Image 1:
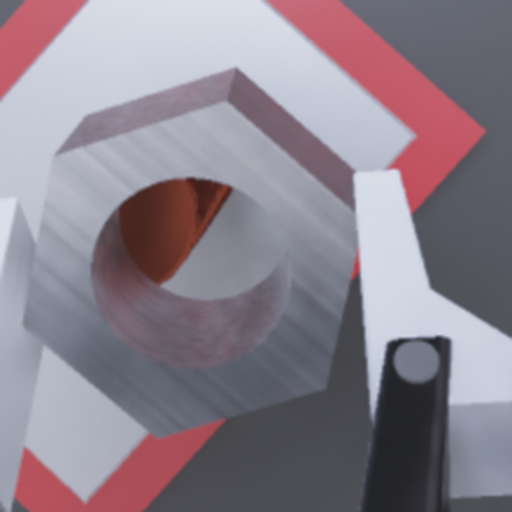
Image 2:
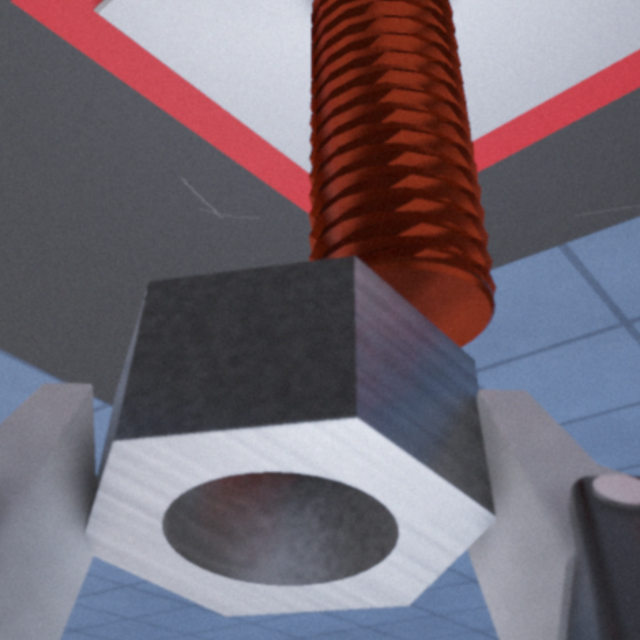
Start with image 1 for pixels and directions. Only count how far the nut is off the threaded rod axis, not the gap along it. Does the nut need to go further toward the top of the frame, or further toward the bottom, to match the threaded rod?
Further toward the bottom

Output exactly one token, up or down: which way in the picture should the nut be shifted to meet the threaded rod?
down

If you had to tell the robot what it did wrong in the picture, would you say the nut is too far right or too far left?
I'd say it's too far right.

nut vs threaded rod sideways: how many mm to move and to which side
14 mm, left

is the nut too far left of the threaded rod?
no

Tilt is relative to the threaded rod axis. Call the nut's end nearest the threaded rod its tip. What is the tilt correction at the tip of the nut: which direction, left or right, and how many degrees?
Right, 2°

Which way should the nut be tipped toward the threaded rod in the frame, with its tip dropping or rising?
dropping
